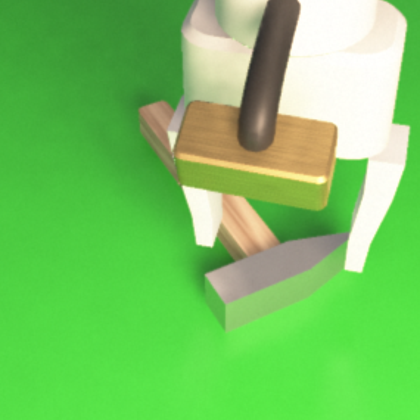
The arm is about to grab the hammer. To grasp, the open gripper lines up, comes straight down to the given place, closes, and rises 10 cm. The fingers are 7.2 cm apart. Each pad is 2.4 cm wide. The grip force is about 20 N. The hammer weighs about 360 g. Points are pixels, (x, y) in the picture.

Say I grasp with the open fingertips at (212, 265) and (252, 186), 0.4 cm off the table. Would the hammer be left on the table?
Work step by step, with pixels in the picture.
Way in: clear.
The fingers overlap it by 1.4 cm from their tips.
Width at the pads: 5.0 cm
Once gripped, the pads press on it head-on.
Weight: about 360 g
Center of mass: (266, 268), 4.5 cm horizontally from the middle of where it's gripped
The pads can hold that.
Answer: No
